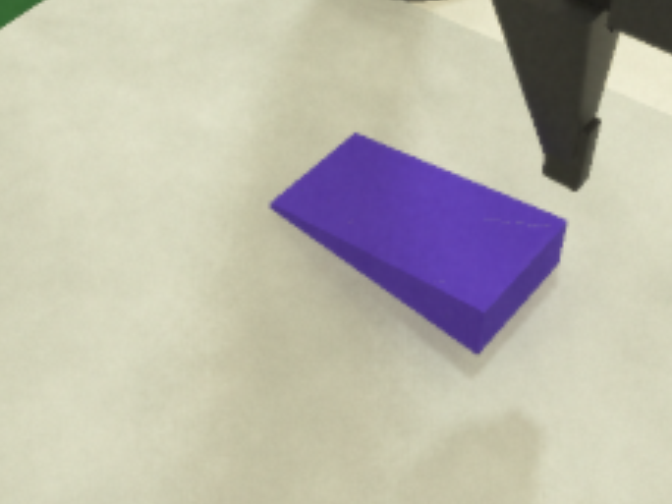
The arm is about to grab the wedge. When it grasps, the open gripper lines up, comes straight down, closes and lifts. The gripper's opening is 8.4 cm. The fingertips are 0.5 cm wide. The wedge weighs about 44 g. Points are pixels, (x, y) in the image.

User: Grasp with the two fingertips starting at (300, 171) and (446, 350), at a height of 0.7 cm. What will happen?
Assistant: It slips out as the fingers close.
